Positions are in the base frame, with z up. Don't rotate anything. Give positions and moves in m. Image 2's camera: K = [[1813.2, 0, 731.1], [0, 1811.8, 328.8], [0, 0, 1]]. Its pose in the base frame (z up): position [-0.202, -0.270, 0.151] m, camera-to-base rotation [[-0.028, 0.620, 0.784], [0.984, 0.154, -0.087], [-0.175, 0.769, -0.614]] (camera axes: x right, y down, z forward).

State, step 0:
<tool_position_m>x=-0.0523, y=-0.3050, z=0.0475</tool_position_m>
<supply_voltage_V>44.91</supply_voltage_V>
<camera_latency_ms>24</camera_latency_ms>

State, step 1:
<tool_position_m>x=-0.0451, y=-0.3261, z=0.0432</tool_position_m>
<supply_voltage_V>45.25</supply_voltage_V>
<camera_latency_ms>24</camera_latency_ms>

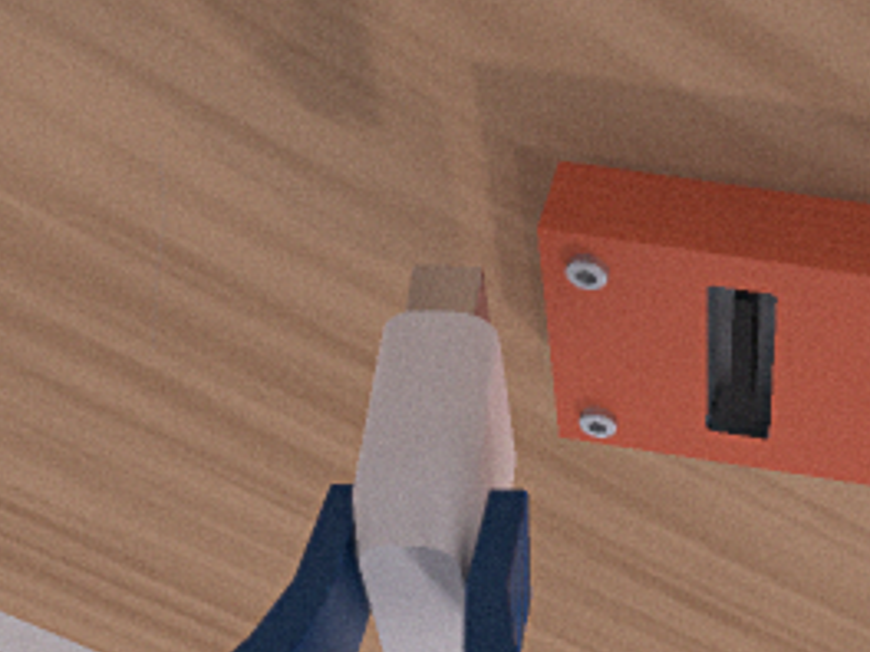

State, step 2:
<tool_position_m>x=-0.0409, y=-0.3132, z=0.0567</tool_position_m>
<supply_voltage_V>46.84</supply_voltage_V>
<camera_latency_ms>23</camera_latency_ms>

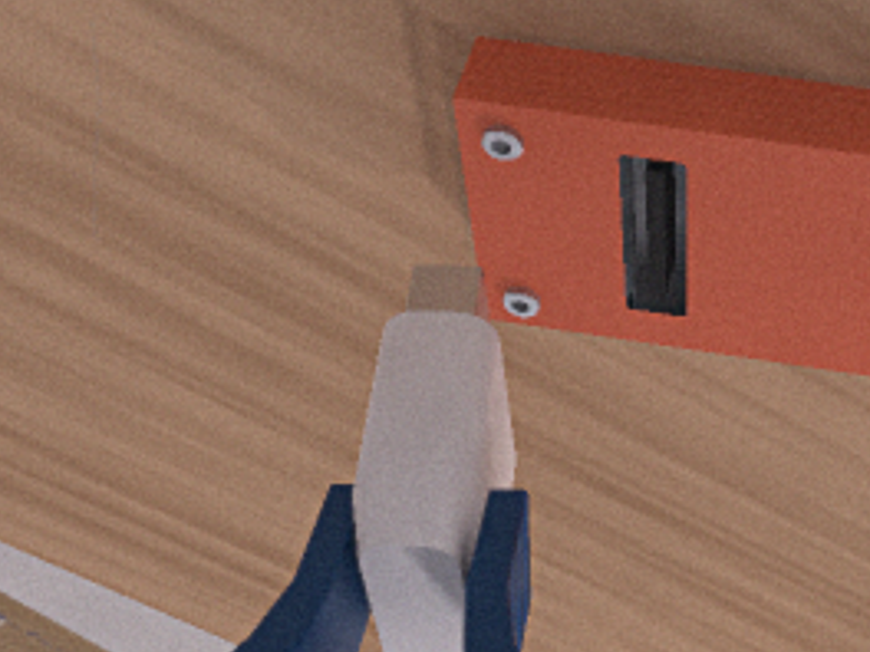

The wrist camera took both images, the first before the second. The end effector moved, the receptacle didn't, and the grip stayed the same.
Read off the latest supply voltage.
46.84 V
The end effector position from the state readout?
x=-0.0409, y=-0.3132, z=0.0567
